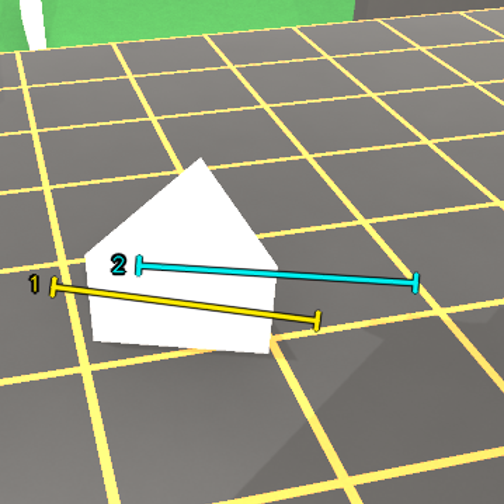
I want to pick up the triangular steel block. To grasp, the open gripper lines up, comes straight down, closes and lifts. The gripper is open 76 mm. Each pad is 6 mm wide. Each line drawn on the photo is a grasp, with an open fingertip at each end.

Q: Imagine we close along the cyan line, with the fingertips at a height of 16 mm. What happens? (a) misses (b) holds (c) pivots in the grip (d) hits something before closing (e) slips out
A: d
